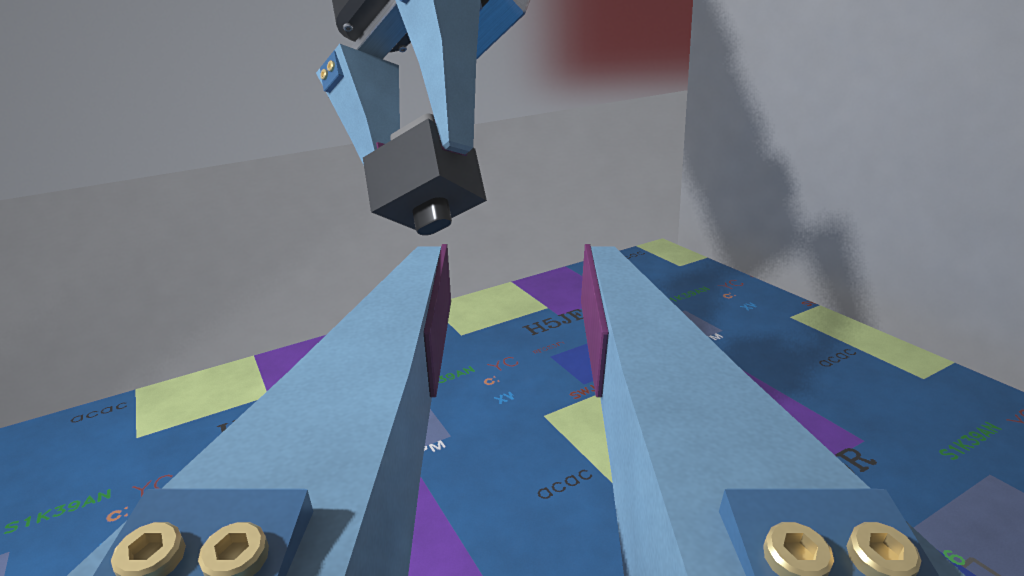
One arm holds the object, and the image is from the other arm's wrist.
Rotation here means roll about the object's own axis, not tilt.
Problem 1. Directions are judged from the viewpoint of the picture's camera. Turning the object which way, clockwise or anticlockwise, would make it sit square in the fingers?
anticlockwise
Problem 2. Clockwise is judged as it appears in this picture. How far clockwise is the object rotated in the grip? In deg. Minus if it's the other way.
15
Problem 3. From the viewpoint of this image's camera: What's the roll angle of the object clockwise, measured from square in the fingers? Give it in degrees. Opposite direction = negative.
15
